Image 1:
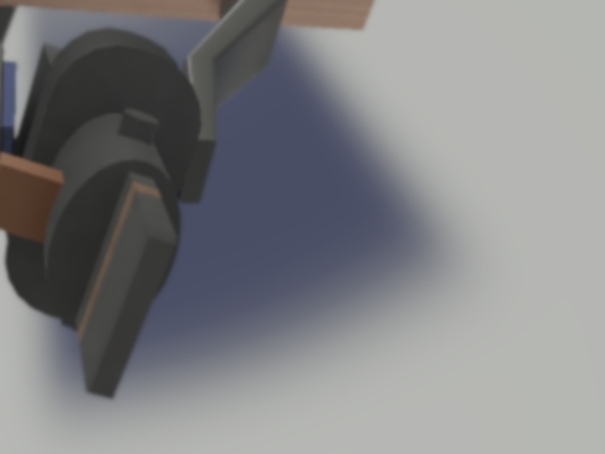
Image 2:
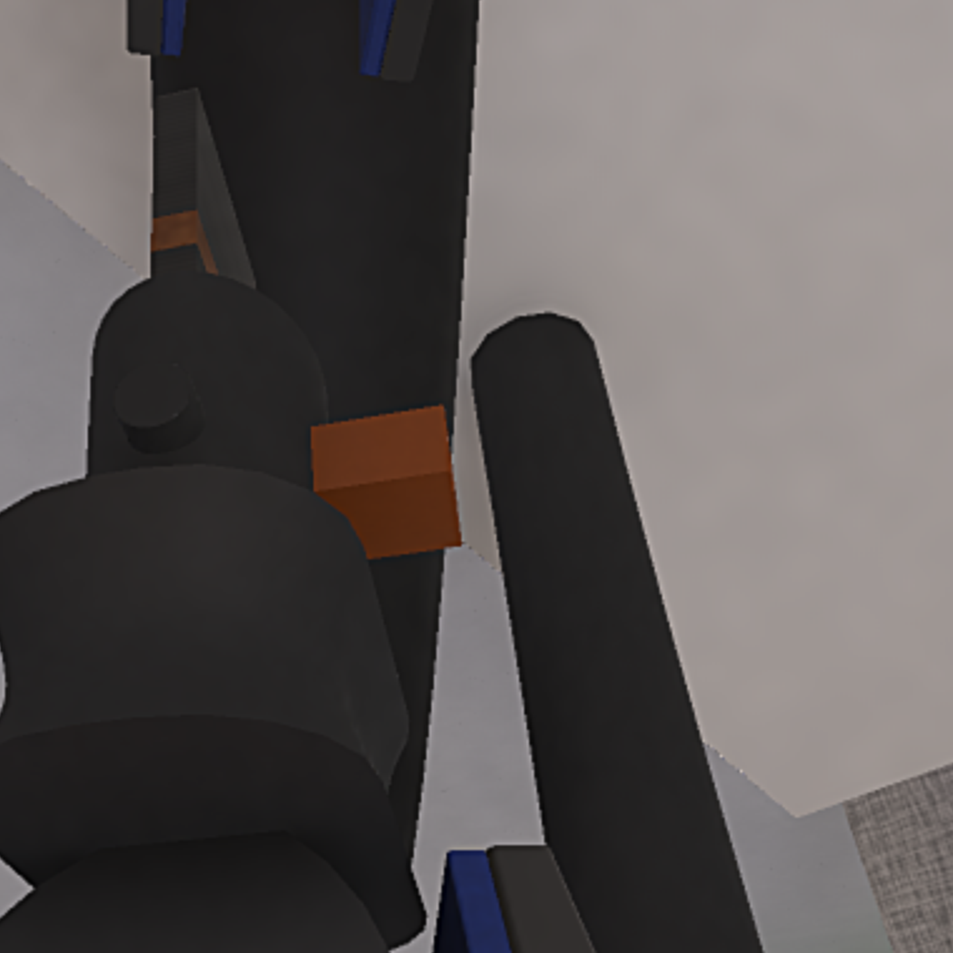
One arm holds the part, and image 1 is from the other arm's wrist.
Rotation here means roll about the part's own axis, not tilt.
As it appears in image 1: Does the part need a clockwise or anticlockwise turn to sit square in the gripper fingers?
Anticlockwise
